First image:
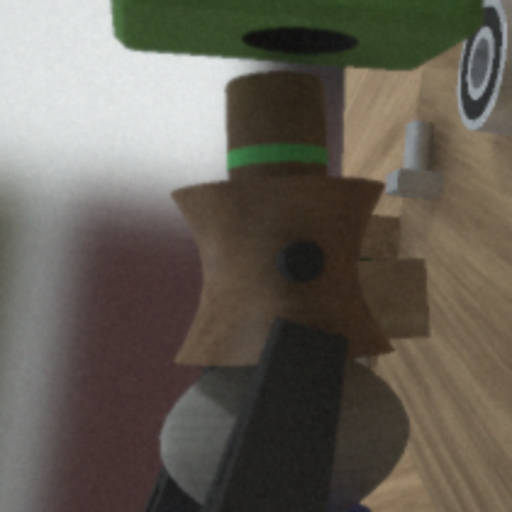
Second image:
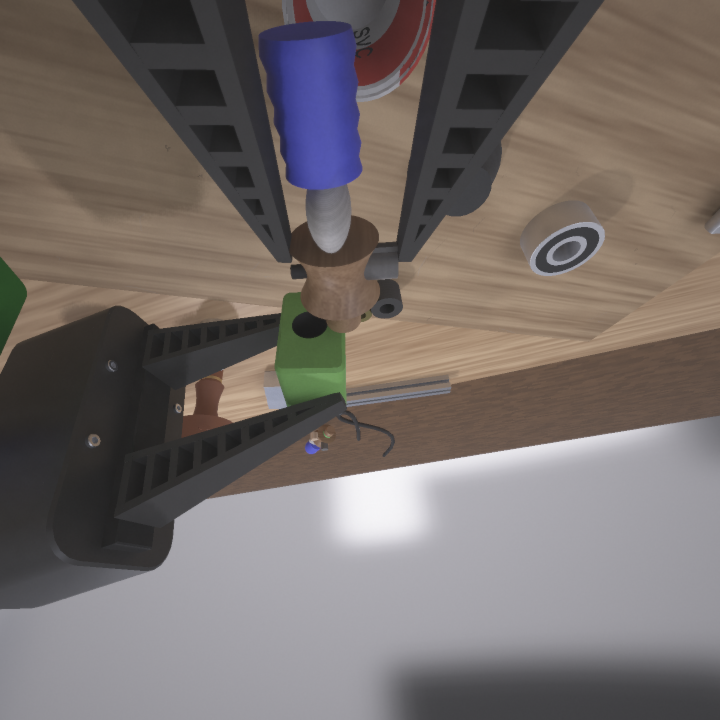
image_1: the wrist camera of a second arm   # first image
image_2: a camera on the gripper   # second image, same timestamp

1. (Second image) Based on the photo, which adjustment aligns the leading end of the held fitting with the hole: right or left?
left
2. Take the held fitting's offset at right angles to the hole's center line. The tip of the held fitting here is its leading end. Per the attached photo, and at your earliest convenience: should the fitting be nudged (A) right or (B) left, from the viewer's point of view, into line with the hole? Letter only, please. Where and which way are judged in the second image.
B
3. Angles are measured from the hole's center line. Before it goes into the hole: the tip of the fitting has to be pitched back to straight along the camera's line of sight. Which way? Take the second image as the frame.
Away from the lens
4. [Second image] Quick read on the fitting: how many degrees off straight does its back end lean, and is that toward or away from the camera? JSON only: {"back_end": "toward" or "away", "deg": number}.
{"back_end": "away", "deg": 4}
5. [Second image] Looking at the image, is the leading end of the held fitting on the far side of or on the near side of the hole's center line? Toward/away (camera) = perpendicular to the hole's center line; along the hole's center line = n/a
near side
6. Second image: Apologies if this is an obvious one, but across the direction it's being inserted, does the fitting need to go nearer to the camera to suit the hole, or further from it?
further
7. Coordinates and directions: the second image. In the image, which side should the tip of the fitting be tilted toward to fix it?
Left
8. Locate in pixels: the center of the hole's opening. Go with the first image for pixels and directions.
(300, 41)
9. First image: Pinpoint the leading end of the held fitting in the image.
(274, 83)
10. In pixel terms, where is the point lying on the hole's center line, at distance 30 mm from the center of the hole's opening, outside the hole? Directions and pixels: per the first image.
(291, 314)
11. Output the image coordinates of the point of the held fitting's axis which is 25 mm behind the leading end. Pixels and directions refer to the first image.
(282, 284)
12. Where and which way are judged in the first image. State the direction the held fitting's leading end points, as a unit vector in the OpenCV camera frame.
[-0.05, -0.99, 0.14]
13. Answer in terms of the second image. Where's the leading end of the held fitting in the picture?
(344, 321)
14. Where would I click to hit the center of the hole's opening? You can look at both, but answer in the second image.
(309, 324)
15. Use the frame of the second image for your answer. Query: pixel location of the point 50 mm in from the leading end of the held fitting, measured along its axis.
(325, 178)
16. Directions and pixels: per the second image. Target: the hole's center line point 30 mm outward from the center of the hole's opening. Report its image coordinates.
(300, 257)
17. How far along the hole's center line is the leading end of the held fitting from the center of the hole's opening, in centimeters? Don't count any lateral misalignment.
0.25 cm
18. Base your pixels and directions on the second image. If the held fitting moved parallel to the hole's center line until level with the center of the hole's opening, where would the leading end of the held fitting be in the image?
(344, 325)
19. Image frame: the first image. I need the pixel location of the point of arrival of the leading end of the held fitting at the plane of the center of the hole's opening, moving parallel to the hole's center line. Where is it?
(275, 63)
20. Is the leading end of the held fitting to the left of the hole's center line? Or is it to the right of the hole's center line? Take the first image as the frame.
left
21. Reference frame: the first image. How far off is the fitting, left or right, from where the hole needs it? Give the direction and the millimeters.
2.9 mm left
